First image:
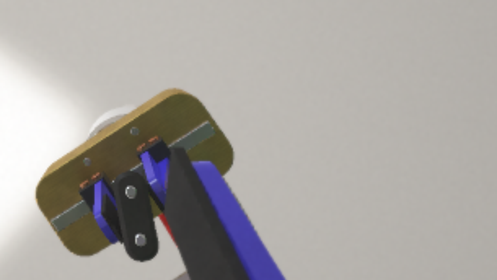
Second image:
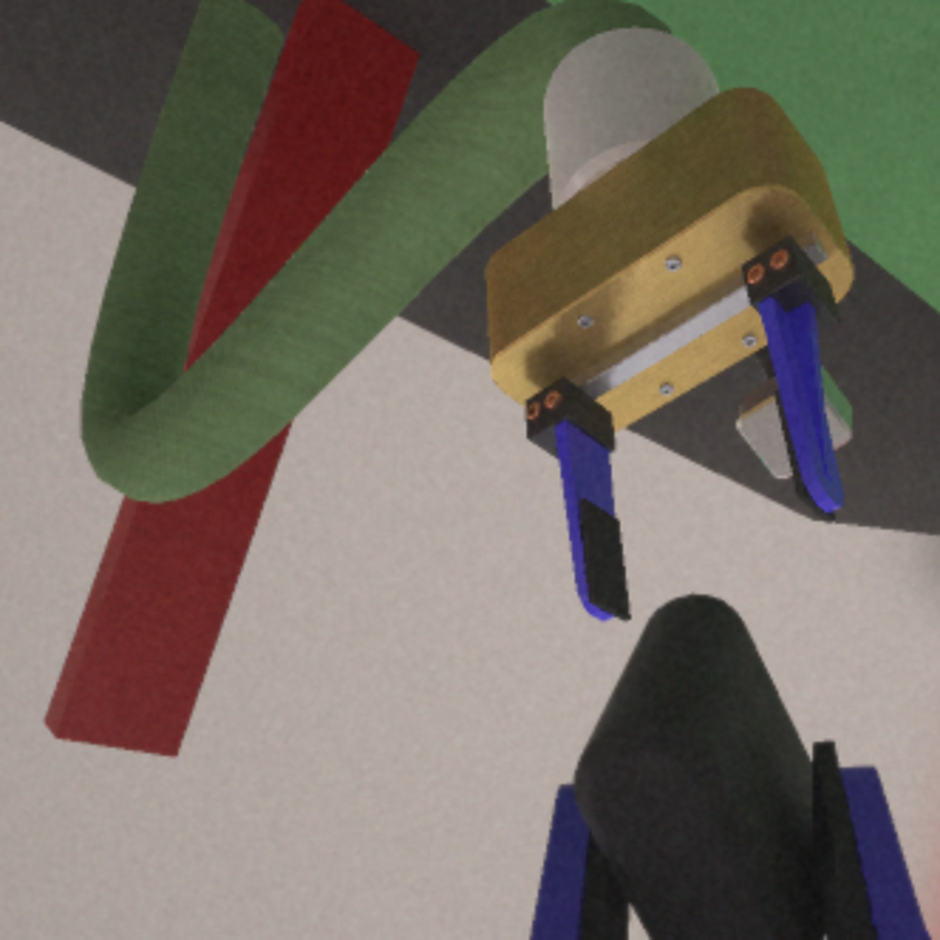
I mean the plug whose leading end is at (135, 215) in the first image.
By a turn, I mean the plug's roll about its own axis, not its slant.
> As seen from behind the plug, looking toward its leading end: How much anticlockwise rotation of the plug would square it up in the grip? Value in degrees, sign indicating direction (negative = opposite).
-22
